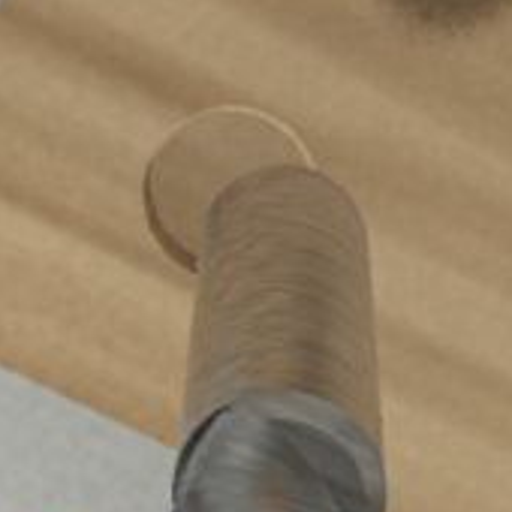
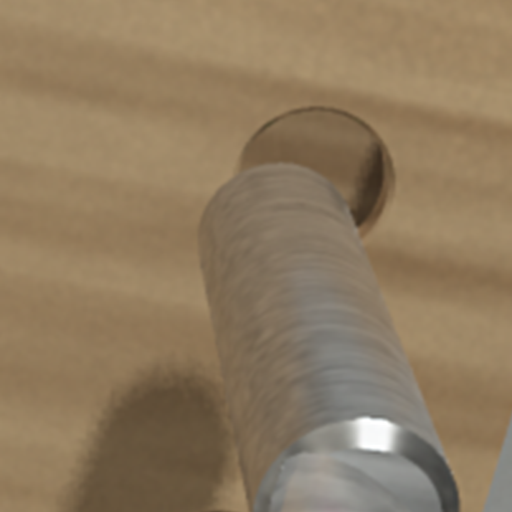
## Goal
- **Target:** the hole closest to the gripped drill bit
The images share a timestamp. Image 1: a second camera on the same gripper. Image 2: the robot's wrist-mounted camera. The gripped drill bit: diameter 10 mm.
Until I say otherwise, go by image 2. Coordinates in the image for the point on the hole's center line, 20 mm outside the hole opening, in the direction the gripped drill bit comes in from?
[347, 282]
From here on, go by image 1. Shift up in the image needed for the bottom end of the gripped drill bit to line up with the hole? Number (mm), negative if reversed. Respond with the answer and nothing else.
1
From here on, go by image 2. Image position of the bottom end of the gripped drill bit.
[274, 235]
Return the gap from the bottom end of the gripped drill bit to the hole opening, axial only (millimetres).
9
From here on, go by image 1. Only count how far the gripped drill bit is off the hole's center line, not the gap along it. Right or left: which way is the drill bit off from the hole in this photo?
It's off to the right.
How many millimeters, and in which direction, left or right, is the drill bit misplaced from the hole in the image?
3 mm, right
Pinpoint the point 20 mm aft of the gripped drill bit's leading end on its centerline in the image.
[282, 340]
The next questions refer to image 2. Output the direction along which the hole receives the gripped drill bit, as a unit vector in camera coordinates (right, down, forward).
[0.00, -0.45, 0.89]
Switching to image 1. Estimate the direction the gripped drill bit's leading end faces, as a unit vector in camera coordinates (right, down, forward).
[-0.01, -0.46, 0.89]
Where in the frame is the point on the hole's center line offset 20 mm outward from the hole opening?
[223, 282]
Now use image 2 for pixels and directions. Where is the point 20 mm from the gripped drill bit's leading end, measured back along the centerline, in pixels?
[305, 341]
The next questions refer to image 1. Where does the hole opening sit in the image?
[230, 195]
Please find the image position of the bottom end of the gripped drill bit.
[284, 243]
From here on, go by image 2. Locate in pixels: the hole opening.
[313, 187]
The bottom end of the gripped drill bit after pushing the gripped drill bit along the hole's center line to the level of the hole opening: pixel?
[261, 192]
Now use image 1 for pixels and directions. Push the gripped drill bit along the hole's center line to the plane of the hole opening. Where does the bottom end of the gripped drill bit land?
[285, 204]
